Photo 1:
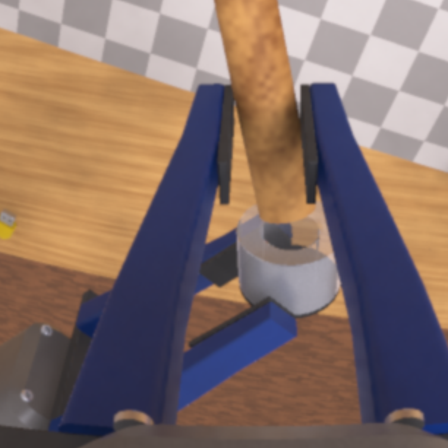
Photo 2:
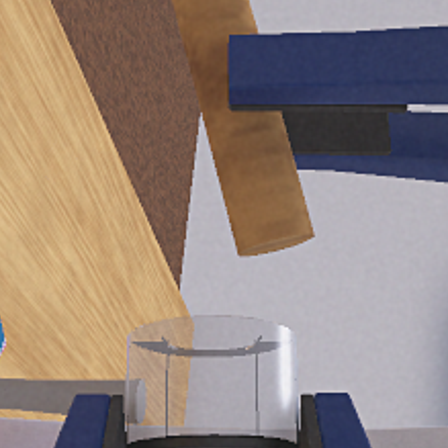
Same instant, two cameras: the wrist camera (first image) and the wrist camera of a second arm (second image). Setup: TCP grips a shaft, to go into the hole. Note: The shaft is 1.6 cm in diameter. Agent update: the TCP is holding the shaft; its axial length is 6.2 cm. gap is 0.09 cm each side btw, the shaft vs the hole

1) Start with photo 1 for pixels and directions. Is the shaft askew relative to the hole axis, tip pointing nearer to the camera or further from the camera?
nearer
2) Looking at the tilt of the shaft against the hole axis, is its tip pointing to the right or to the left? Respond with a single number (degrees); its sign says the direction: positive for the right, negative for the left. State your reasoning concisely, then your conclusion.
Tip at (287, 209)
50 mm back along its center line: (252, 36)
If it were straight, that would be at (289, 49)
The difference has a component of 37.7 px to the left
At about 4.03 px/mm, that's 37.7 / 4.03 = 9.4 mm
Its rear end leans asin(9.4 / 50) = 11° that way, so its tip points to the right
Final answer: 11
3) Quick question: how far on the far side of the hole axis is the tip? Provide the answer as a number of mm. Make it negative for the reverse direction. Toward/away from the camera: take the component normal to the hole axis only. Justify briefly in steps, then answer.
Photo 1: tip at (287, 209), hole at (290, 228)
Photo 2: tip at (276, 245), hole at (211, 337)
Let g be the gap along the axis, d the offset away from photo 1's camera, and s the offset to the right in photo 1
s ≈ -1.1 mm
In photo 1 it looks 5.3 mm out along the axis: 0.75 g + 0.66 d = 5.3
In photo 2 it looks 13.1 mm across the axis (right is positive): -1.0 d + 0.04 s = 13.1
Solving: g = 18.6 mm, d = -13.1 mm
Final answer: -13.1
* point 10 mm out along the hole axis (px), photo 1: (291, 204)
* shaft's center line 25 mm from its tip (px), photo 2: (245, 129)
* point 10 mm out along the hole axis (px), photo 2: (211, 289)
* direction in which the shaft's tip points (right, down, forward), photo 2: [0.24, 0.97, -0.08]
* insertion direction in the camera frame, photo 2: [0.01, 0.96, -0.26]
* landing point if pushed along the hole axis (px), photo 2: (278, 335)
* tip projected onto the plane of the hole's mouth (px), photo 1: (286, 257)
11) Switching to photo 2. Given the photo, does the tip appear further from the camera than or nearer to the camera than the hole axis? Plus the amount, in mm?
1.2 mm nearer
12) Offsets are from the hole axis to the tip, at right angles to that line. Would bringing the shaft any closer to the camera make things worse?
Yes
